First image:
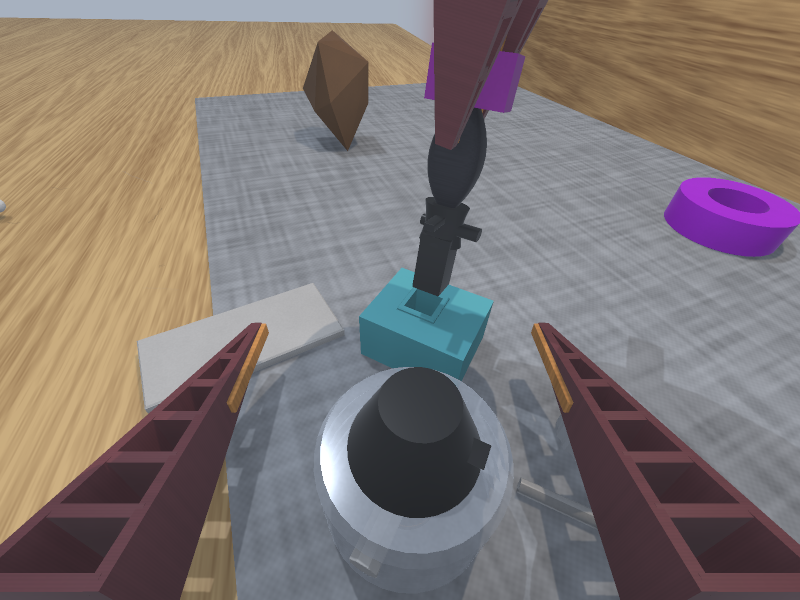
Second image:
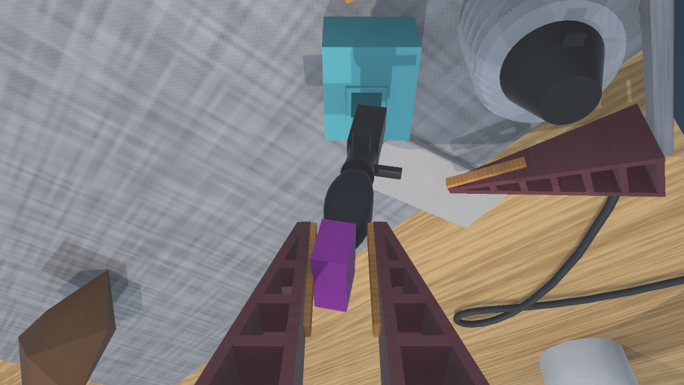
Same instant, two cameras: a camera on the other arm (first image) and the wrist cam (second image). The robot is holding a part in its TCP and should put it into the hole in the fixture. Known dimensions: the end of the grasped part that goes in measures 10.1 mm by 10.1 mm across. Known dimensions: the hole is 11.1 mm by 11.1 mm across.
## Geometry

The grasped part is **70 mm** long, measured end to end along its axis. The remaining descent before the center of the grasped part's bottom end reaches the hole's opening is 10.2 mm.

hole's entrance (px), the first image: (423, 302)
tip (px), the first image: (430, 286)
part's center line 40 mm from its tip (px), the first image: (454, 170)
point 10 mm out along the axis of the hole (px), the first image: (426, 281)
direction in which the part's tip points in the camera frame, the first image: [-0.13, 0.83, 0.54]
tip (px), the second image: (371, 117)
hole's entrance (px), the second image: (366, 105)
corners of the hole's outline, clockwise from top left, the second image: (351, 92), (382, 92), (380, 117), (350, 117)
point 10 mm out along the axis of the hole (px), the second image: (367, 122)
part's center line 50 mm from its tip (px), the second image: (344, 227)
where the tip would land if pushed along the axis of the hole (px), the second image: (370, 99)
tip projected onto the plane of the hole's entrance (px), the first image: (428, 306)
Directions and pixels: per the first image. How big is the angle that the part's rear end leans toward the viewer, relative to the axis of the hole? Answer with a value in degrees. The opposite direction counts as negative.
-11
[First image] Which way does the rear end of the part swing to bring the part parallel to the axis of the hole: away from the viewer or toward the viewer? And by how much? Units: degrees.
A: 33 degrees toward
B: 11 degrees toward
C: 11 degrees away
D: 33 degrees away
B
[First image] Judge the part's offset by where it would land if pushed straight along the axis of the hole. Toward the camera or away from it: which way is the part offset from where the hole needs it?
Toward
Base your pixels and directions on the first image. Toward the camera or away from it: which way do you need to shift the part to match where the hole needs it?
Away
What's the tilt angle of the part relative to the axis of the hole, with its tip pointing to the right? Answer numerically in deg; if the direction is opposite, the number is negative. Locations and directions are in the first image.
-4
